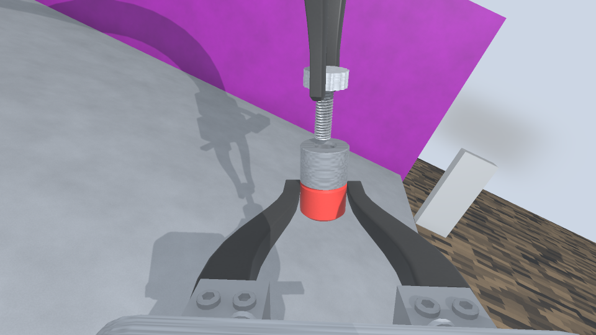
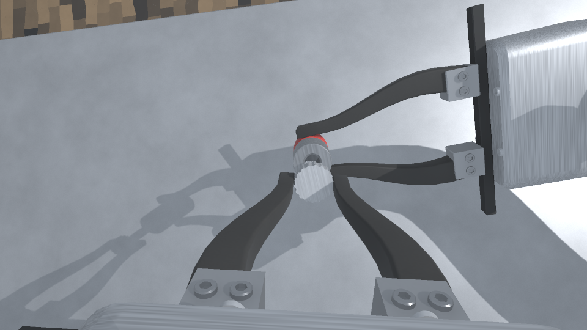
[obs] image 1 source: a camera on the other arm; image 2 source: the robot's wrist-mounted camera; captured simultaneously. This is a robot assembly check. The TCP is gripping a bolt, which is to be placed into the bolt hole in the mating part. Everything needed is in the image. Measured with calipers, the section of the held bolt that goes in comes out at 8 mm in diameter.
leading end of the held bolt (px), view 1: x=322, y=137
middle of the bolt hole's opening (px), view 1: x=324, y=144
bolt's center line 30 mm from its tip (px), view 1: x=326, y=70
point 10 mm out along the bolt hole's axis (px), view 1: x=325, y=123
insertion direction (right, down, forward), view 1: [0.00, 0.92, 0.39]
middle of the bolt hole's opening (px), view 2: x=312, y=162
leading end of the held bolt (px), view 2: x=309, y=167
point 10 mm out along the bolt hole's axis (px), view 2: x=313, y=168
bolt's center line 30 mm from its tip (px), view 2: x=313, y=183
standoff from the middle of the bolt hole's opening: 2.8 mm
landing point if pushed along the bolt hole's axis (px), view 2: x=309, y=165
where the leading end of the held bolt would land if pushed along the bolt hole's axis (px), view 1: x=322, y=143

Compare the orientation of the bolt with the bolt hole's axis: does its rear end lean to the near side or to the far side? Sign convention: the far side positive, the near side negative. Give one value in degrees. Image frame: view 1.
-3

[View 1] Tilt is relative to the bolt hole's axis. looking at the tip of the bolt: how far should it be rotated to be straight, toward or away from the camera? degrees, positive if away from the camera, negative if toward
-3°

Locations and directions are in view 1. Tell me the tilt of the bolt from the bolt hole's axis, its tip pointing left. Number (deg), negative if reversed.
1

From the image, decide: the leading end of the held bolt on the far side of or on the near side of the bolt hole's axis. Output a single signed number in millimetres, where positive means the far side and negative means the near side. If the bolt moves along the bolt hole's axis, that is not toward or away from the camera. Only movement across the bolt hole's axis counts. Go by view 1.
2.2

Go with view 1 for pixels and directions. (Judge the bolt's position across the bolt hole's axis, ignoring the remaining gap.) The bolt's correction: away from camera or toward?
Toward the camera.

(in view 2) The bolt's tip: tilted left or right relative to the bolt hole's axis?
left

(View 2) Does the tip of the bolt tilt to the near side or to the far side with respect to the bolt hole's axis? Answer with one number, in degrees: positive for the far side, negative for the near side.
2

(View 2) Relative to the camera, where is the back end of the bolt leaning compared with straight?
Toward the camera
